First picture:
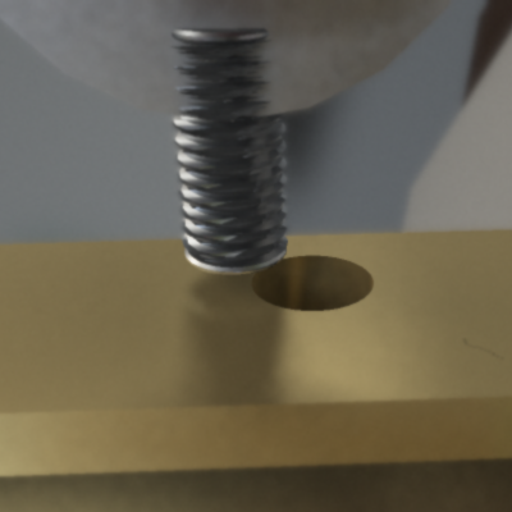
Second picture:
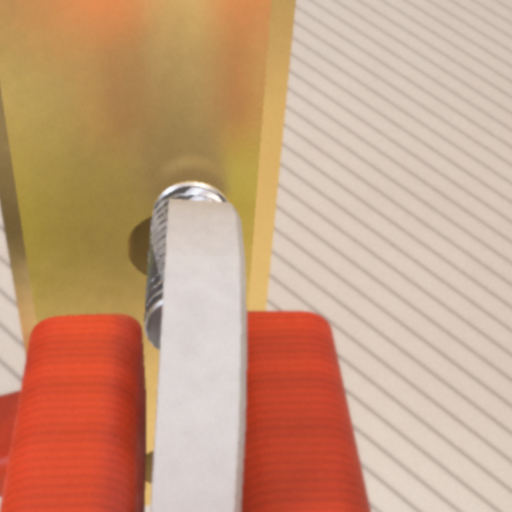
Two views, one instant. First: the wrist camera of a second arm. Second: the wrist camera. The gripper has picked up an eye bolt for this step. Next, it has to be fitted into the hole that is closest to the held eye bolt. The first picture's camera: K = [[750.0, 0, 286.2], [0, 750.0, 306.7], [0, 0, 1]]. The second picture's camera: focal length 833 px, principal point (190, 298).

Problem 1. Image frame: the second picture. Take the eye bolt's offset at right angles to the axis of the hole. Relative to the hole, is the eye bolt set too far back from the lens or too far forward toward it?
Too far forward toward the lens, 4.2 mm.

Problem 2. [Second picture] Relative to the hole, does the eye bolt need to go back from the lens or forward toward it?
Back from the lens, 4.2 mm.

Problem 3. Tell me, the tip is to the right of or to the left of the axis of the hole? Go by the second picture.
Right

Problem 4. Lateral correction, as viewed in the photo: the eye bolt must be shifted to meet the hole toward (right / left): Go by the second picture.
Left

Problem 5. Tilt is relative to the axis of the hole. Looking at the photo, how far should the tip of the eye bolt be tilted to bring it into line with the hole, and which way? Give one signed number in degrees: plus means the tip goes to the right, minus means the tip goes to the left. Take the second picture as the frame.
-2°

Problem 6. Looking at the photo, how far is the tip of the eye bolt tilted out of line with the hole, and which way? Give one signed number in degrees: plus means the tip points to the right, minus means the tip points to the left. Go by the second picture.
2°

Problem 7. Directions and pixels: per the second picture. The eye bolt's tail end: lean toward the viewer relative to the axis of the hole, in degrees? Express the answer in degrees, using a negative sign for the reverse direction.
0
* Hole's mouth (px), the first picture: (312, 281)
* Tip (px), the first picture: (236, 252)
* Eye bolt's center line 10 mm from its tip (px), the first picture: (226, 73)
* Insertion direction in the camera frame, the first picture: [0.02, 0.87, 0.49]
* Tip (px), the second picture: (192, 212)
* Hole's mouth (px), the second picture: (170, 248)
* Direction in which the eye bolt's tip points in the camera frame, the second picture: [0.01, -0.66, 0.75]
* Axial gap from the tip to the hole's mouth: 1.1 mm
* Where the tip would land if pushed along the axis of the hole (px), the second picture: (191, 204)
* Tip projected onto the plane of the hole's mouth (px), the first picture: (237, 270)

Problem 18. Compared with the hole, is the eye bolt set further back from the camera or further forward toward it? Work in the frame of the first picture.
Further back

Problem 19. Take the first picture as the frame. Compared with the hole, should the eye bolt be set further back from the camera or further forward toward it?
Further forward
